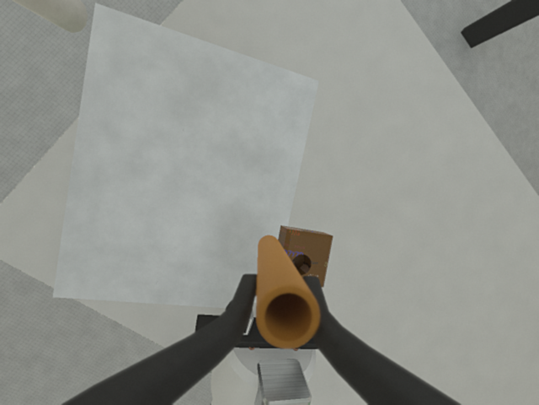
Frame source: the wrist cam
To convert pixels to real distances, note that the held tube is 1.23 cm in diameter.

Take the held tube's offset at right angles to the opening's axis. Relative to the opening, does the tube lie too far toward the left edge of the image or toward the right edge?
It lies too far toward the left edge.
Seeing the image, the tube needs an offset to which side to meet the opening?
The right
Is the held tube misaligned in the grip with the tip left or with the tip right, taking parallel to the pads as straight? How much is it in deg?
6 deg left
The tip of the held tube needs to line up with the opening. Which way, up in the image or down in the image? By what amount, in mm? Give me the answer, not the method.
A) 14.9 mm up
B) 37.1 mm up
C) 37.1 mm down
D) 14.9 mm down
D
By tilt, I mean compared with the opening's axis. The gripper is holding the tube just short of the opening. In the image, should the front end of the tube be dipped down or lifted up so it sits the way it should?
up
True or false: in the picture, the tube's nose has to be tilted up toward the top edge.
True
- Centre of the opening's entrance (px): [301, 264]
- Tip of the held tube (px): [268, 246]
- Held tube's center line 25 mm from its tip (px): [271, 254]
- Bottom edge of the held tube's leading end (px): [268, 257]
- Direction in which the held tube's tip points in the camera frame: [-0.05, 0.03, 1.00]
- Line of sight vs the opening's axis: 28 deg
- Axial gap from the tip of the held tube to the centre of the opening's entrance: 8.1 mm
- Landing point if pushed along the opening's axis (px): [265, 242]
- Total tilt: 12 deg
